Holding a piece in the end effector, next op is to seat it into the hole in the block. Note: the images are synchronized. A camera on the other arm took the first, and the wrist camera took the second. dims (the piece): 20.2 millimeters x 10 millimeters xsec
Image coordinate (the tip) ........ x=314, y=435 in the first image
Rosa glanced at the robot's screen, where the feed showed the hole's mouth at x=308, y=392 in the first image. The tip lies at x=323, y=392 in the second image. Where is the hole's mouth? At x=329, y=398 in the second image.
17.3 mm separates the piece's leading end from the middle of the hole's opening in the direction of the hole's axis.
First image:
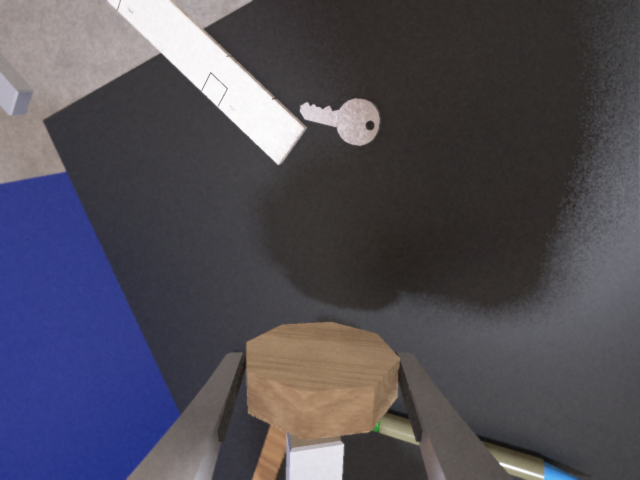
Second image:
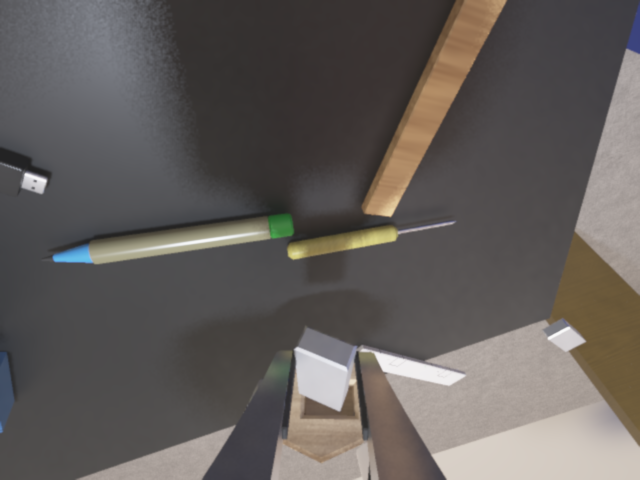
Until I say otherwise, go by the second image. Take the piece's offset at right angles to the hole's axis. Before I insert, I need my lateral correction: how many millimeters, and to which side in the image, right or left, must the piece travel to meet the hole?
3.0 mm, right
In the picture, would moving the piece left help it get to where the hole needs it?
No
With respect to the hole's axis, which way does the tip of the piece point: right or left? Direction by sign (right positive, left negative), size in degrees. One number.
-1.2
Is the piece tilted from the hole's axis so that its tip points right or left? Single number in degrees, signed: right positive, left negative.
-1.2
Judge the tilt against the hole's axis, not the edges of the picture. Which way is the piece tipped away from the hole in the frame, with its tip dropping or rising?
dropping
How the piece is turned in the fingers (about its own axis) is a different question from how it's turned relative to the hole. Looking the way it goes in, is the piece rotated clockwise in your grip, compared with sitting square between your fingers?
Yes
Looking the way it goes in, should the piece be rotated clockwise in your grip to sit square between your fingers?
No
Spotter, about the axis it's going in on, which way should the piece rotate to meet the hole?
Counterclockwise
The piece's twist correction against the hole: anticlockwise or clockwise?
The twist correction is anticlockwise.
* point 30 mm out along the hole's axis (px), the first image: x=306, y=464
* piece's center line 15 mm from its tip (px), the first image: x=313, y=467
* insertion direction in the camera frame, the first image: [0.03, -0.99, -0.15]
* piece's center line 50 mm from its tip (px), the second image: x=325, y=348
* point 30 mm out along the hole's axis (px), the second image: x=330, y=386
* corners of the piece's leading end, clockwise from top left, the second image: x=308, y=376, x=344, y=392, x=338, y=409, x=301, y=392
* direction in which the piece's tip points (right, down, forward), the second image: [-0.01, 0.63, 0.78]
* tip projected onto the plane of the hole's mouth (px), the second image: x=323, y=398
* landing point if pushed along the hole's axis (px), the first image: x=315, y=393
